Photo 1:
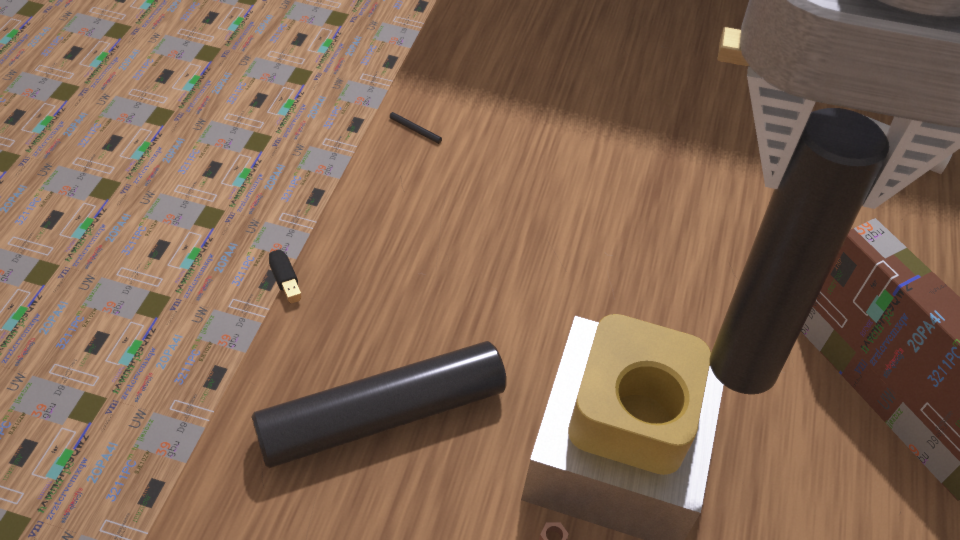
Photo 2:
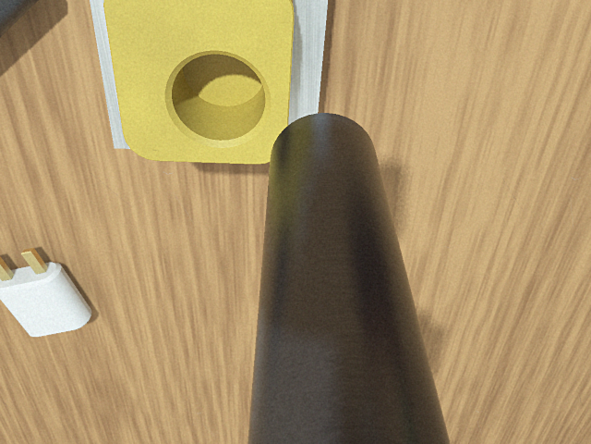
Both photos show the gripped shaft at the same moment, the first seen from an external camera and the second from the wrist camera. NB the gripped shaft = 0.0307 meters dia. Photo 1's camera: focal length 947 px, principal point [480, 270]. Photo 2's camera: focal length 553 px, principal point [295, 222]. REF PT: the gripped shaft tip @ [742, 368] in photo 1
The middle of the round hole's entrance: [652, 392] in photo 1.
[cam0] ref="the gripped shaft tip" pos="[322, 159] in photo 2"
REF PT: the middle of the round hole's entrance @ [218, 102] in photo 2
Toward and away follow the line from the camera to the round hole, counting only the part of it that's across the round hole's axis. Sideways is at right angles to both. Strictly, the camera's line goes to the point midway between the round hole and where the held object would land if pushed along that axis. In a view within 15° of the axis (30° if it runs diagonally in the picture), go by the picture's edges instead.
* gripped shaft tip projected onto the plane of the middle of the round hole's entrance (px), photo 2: [315, 102]

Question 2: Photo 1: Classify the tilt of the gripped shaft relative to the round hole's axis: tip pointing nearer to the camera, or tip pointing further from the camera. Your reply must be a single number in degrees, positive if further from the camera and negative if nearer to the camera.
-2.9

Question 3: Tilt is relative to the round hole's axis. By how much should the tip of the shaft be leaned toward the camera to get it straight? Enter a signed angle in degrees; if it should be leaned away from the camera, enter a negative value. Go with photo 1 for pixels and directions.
-2.9°
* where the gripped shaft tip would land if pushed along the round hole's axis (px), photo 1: [720, 410]

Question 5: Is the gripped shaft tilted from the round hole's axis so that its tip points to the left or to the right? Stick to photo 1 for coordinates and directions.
right

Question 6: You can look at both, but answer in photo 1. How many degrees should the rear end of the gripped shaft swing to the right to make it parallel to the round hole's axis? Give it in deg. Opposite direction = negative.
2.5
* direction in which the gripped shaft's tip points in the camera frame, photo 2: [0.00, -0.57, 0.82]
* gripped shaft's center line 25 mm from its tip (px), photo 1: [757, 334]
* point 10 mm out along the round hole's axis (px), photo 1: [656, 381]
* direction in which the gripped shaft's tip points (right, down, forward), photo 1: [-0.05, 0.67, 0.74]

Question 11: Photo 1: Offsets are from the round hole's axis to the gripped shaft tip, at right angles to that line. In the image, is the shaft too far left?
No

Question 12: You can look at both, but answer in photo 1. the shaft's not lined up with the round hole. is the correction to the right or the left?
to the left
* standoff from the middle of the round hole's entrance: 37 mm
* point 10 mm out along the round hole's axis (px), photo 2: [215, 115]
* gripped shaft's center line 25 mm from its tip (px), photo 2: [326, 205]

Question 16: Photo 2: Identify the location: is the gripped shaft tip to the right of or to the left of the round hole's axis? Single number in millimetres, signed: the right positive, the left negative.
33
